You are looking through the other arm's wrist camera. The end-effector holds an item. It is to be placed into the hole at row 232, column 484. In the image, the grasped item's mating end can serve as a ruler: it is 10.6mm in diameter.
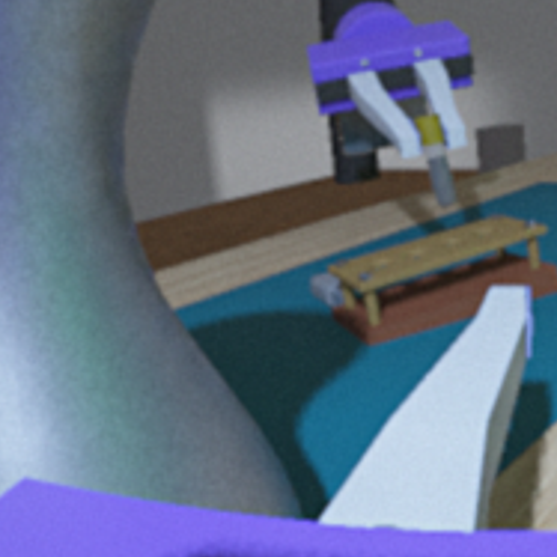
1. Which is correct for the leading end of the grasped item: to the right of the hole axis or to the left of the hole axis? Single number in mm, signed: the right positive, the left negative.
-15
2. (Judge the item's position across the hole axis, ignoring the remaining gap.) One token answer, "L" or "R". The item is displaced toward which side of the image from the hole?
L
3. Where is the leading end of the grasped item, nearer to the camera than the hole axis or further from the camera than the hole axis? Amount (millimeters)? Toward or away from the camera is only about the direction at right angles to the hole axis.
Hard to tell from this view: somewhere between 1 mm further and 24 mm further. I'd look again from closer, or from another side.
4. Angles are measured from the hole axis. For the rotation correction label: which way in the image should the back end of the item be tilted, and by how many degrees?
Right, 4°
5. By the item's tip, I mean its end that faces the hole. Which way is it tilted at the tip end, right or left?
right
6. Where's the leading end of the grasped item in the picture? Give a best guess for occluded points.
[448, 208]
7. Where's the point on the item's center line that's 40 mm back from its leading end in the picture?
[429, 128]
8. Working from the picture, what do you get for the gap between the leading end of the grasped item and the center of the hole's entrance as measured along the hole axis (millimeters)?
13 mm
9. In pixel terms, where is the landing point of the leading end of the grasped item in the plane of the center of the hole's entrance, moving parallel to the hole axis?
[452, 233]
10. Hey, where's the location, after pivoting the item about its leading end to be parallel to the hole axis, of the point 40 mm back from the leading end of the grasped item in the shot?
[435, 127]
